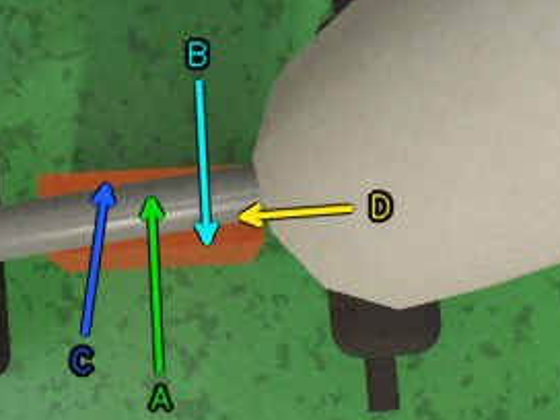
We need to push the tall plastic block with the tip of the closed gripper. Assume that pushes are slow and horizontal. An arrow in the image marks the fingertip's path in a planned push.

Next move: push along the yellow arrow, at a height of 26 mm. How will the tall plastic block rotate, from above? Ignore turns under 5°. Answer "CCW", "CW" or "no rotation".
no rotation
